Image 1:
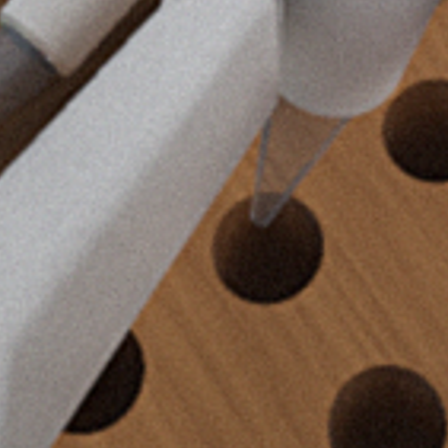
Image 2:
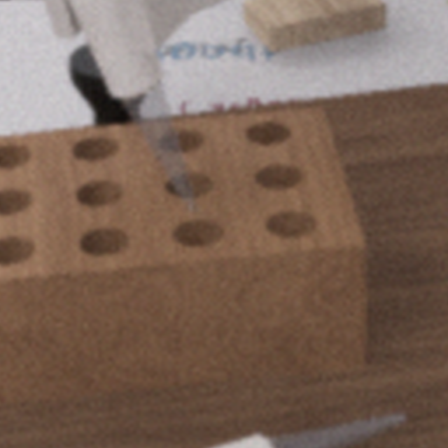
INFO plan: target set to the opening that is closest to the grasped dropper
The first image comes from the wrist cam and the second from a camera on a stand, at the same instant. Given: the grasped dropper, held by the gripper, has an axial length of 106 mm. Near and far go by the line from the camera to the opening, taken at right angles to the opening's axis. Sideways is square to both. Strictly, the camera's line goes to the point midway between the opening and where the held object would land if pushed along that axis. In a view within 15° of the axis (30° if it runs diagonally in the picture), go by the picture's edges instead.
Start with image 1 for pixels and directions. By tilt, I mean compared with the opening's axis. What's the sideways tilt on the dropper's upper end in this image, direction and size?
Right, 18°
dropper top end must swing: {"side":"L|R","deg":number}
{"side":"L","deg":18}
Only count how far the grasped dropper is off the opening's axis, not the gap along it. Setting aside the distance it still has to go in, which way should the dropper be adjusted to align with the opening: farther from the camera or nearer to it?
Nearer
